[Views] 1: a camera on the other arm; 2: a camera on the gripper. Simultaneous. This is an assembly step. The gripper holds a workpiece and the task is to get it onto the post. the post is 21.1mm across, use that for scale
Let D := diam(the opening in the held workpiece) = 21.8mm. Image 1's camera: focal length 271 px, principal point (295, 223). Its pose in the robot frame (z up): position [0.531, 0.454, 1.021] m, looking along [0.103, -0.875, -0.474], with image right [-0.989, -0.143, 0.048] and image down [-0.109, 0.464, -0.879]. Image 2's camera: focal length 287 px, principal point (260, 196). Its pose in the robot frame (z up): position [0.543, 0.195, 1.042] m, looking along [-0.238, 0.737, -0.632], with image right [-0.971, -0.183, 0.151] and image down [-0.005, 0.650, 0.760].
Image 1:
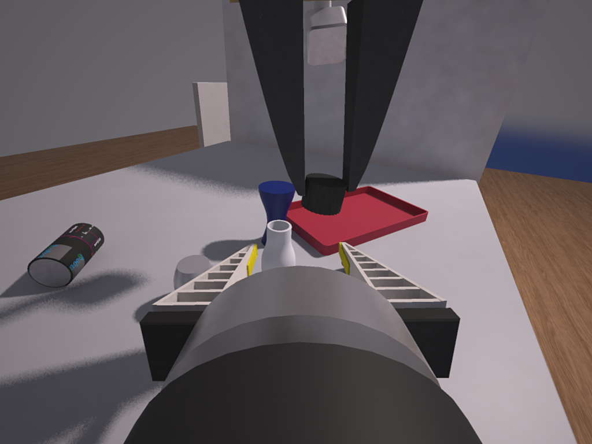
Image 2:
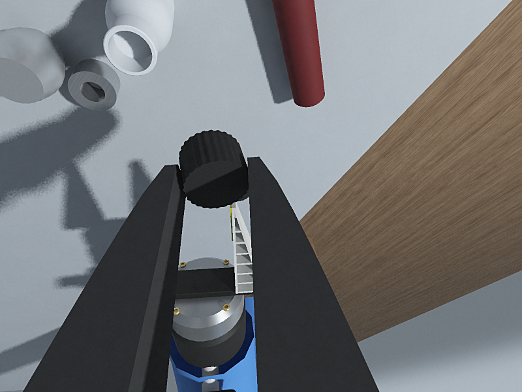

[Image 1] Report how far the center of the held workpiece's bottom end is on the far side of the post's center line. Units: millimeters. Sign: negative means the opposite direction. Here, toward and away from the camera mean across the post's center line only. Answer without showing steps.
-30.1
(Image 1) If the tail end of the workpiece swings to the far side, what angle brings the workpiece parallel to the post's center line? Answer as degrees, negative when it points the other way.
-1.2
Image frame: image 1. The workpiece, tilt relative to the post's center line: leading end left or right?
left
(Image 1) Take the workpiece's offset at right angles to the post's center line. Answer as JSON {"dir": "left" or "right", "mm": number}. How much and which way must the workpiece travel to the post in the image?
{"dir": "left", "mm": 30.7}
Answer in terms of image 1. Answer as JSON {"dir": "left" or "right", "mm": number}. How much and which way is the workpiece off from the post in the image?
{"dir": "right", "mm": 30.7}
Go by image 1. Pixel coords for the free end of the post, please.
(279, 225)
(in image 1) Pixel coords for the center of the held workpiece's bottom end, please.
(320, 206)
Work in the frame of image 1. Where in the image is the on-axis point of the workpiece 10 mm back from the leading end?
(323, 192)
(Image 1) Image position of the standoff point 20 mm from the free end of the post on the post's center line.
(279, 204)
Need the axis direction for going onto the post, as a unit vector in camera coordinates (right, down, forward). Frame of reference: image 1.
[-0.05, 0.88, 0.47]
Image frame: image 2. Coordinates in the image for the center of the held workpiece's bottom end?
(210, 155)
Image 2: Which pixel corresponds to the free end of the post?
(130, 52)
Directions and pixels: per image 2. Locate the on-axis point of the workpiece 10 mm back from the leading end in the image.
(214, 171)
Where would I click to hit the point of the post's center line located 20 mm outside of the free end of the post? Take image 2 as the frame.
(123, 75)
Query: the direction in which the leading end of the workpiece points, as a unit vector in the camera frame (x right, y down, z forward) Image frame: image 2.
[-0.27, -0.73, 0.63]
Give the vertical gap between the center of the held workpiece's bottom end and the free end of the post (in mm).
33.7
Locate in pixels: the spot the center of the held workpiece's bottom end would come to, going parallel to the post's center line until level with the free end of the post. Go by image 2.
(208, 112)
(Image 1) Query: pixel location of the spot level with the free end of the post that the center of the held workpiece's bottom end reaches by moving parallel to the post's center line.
(316, 247)
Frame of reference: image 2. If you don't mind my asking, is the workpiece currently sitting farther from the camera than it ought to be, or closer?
farther
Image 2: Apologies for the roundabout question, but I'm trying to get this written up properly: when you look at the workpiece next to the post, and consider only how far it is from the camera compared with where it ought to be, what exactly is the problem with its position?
It's too far from the camera
